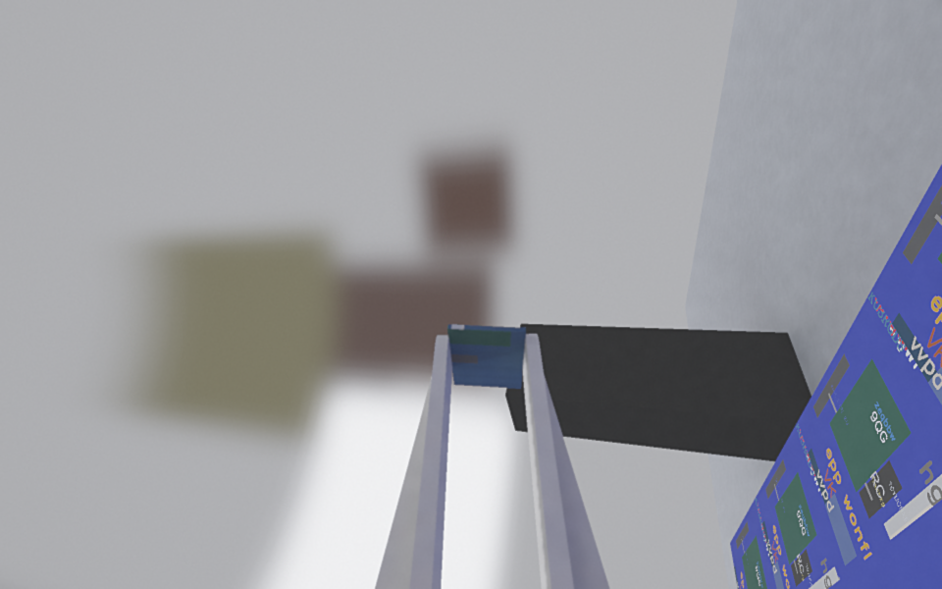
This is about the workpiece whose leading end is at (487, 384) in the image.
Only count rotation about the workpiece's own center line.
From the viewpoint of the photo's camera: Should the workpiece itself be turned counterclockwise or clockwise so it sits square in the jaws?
Counterclockwise
